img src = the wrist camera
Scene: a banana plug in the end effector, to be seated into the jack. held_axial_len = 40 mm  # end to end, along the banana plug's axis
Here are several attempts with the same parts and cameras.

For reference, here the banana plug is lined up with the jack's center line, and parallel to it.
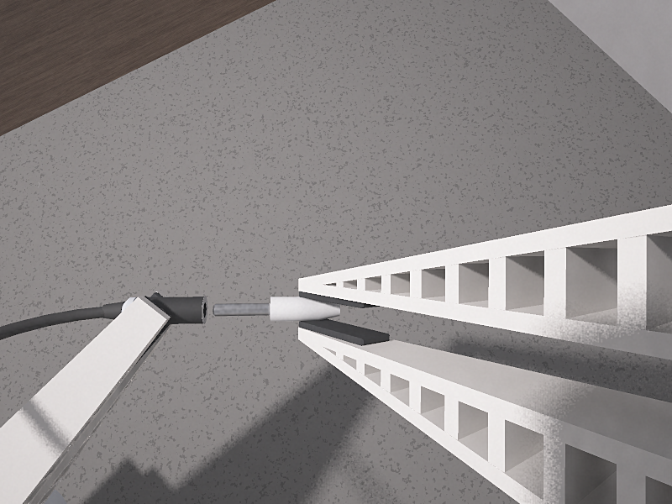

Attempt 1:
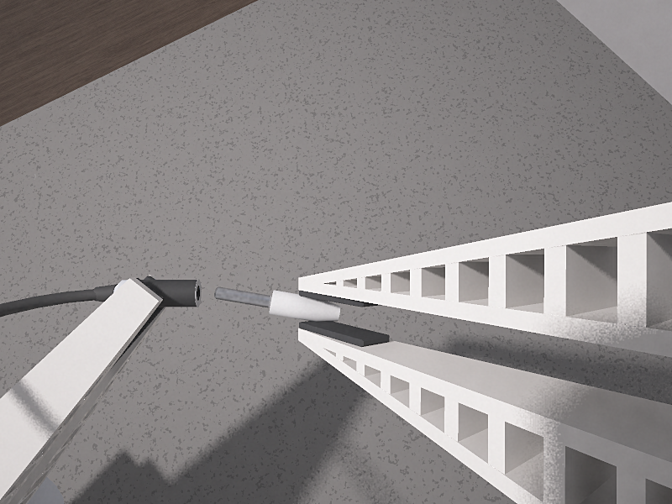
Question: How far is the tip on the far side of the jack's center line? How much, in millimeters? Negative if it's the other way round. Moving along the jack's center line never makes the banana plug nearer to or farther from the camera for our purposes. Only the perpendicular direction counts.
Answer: 2
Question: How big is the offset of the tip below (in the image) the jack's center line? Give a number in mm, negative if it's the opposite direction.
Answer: 0

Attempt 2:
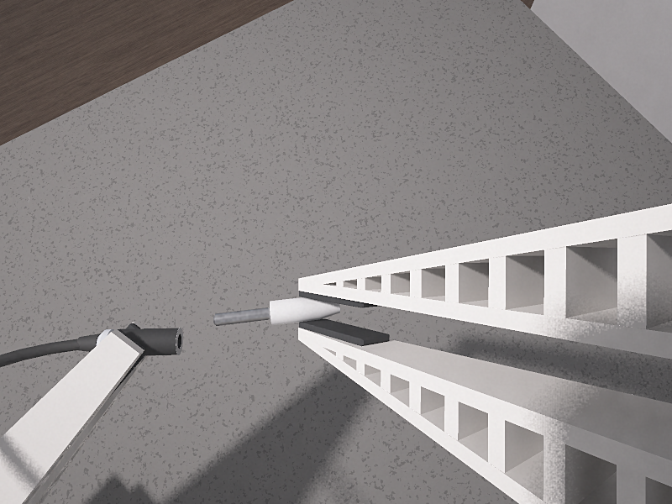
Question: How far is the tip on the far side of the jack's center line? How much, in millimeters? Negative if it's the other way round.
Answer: -4
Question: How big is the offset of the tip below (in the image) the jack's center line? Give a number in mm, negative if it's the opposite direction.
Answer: -7

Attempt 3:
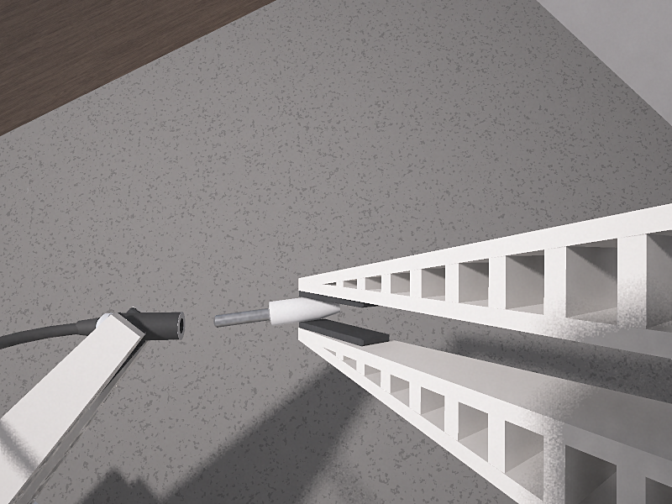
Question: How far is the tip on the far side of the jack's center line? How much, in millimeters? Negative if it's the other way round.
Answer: 2
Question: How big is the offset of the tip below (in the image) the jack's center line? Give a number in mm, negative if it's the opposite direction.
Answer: -1

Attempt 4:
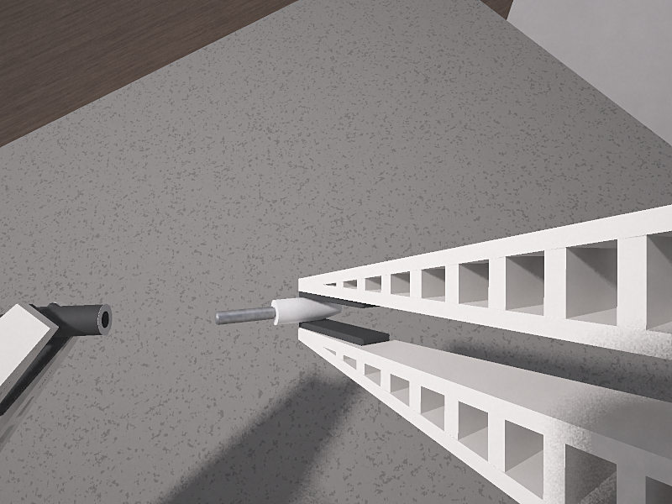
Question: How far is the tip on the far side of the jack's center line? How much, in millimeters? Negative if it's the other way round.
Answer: 2
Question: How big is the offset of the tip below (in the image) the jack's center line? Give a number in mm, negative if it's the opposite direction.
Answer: 1

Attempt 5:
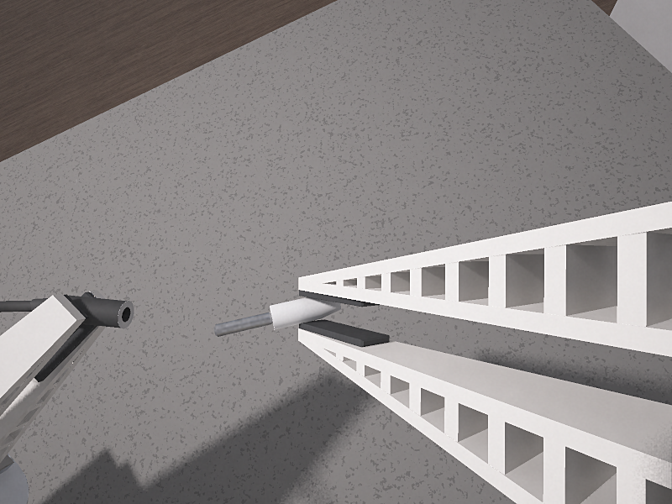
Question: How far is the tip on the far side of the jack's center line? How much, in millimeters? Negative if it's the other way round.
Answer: 1
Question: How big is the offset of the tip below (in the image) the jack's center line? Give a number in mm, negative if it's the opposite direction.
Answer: 2

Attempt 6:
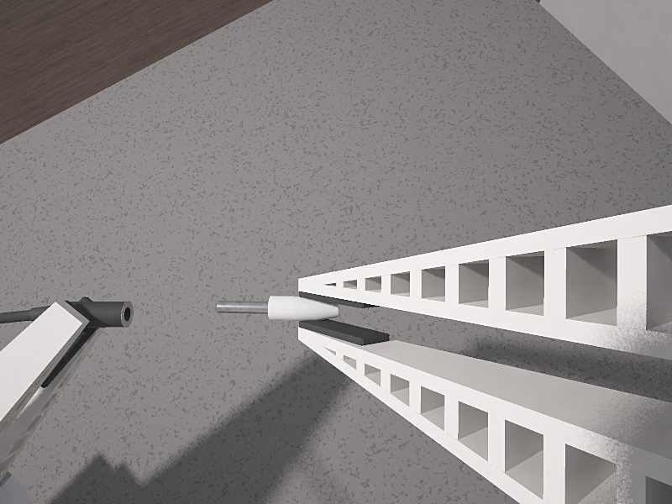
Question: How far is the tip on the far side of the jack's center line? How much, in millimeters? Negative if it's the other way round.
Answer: -2
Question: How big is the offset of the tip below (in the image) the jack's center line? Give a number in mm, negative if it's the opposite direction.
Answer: -2
